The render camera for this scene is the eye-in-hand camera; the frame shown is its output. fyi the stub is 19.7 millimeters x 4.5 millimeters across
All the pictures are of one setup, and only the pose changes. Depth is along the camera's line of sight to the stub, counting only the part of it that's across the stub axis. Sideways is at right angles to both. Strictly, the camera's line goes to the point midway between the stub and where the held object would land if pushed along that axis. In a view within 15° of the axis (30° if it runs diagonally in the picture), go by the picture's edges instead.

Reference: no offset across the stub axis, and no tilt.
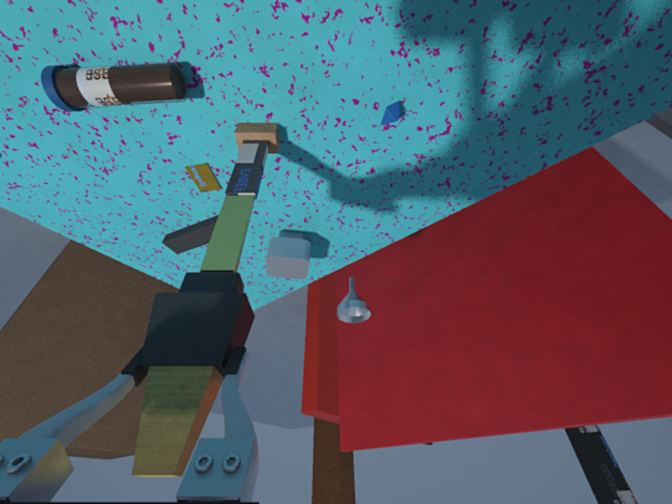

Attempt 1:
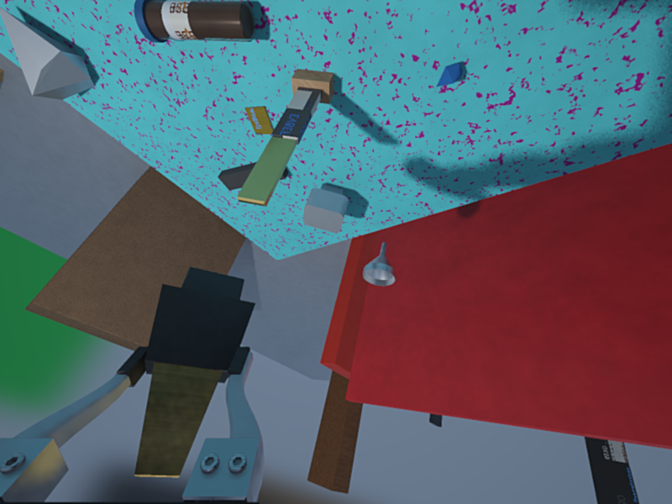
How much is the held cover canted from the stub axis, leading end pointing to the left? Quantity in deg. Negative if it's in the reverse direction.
+9
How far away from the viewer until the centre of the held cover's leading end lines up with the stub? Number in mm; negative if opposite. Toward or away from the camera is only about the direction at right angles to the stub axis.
-3
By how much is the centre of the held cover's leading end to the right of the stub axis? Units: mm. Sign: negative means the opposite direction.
+3
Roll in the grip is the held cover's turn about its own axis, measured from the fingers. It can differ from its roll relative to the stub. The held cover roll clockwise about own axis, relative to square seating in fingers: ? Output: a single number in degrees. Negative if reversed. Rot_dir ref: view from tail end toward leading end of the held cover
+23
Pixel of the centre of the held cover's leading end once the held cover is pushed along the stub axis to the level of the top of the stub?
(253, 207)
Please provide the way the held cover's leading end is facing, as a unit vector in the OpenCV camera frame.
[0.00, -0.76, 0.65]
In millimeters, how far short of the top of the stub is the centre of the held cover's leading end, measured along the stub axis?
56 mm

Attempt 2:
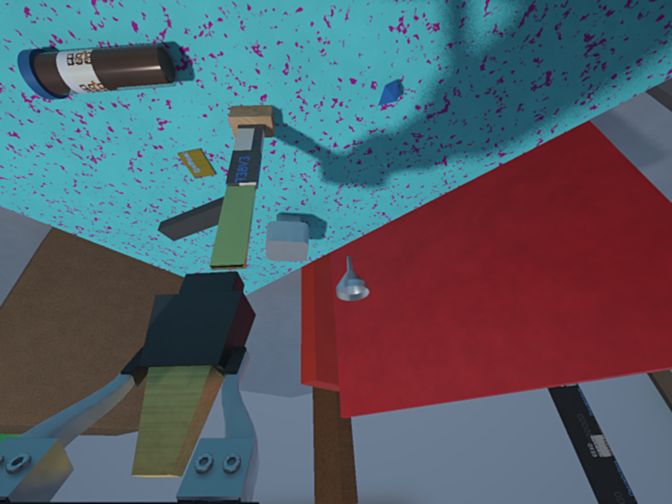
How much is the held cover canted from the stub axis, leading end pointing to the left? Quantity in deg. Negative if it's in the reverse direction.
-4
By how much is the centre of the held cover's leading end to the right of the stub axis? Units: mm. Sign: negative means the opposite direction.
-5
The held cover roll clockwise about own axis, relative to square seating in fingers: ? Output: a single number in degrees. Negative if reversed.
-5
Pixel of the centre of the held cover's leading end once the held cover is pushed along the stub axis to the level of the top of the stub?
(218, 268)
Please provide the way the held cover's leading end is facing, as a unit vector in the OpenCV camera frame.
[0.00, -0.76, 0.65]
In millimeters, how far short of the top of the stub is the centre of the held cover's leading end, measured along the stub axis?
7 mm

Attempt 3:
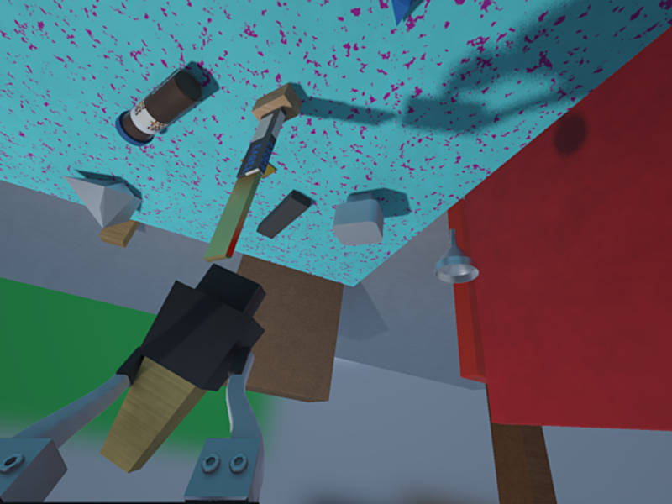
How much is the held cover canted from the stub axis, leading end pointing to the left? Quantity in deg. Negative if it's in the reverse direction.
-14
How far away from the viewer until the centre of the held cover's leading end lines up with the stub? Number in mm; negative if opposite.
+18
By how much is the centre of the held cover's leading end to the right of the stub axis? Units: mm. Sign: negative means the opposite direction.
+15
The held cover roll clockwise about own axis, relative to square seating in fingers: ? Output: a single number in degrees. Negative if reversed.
-2
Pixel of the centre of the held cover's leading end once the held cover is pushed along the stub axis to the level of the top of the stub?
(248, 255)
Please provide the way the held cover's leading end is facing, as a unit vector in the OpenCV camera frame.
[0.43, -0.80, 0.41]
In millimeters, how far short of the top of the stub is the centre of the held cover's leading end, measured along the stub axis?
14 mm

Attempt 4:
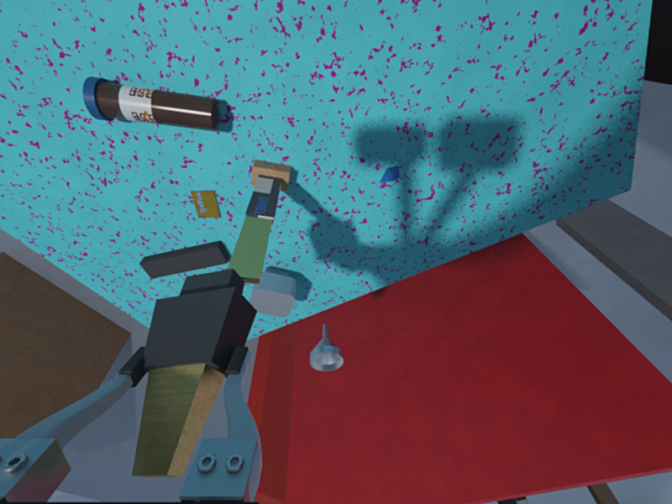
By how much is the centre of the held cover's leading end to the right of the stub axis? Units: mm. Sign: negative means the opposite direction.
-14
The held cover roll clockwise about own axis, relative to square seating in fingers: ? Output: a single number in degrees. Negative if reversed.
-15
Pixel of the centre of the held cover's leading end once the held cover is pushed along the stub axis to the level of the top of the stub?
(217, 274)
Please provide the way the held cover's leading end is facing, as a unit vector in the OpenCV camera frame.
[0.00, -0.76, 0.65]
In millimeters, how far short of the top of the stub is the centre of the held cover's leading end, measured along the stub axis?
4 mm

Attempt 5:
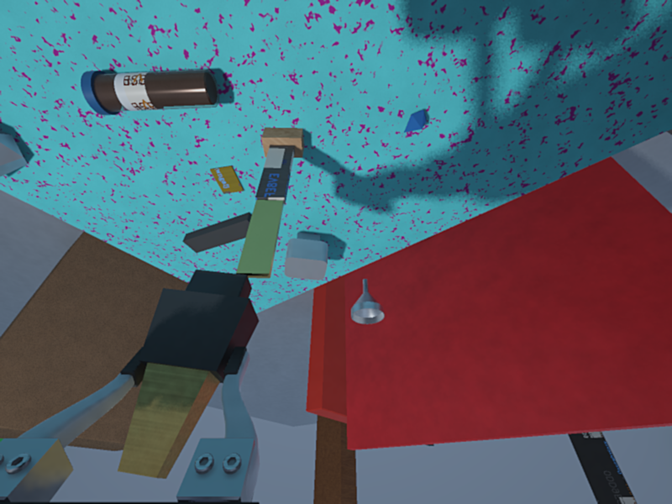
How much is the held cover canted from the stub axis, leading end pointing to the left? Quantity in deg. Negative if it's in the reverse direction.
-5
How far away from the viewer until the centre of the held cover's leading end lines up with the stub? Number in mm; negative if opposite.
+3
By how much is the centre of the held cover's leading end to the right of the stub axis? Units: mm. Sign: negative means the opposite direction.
-15
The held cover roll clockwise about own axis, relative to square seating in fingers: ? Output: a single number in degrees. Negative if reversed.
0
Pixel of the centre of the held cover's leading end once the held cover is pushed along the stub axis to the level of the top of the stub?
(227, 268)
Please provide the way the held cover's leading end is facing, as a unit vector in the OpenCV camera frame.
[0.13, -0.77, 0.62]
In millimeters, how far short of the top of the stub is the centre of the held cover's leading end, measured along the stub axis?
7 mm

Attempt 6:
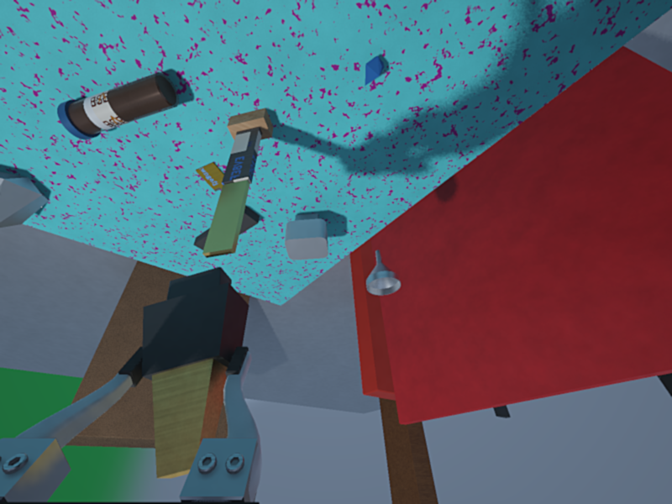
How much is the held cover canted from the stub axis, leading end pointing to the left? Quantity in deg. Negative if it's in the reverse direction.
+8
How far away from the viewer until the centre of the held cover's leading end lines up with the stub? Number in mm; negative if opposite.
+3
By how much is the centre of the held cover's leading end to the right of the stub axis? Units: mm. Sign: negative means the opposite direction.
-5
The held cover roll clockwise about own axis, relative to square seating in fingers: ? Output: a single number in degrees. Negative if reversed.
-12
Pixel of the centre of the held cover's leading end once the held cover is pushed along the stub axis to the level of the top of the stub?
(210, 250)
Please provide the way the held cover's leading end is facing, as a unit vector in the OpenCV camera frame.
[-0.19, -0.75, 0.63]
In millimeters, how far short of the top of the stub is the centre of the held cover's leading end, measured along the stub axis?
21 mm

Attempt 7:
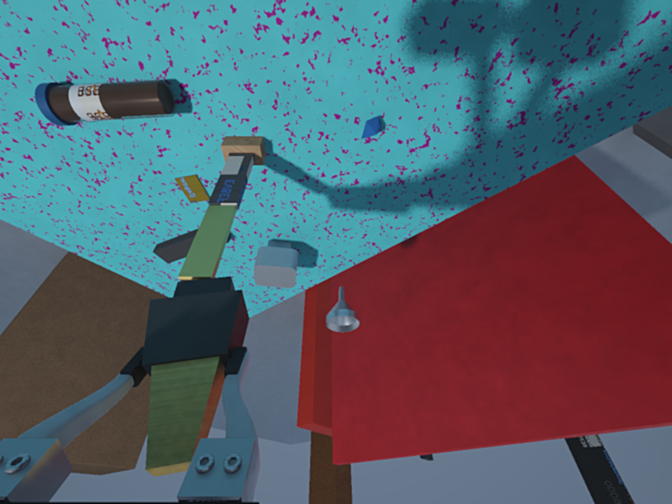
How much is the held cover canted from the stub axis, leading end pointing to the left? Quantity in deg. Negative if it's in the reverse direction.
+5
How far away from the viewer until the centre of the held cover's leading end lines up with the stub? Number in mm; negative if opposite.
+5
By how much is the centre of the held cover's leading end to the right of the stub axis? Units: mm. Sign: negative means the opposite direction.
+7
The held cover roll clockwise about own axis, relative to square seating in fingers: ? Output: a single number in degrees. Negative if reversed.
+1
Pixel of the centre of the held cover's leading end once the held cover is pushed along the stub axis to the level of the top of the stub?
(210, 279)
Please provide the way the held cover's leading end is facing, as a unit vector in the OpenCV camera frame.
[-0.16, -0.64, 0.75]
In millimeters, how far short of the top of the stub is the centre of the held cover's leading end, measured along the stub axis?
5 mm
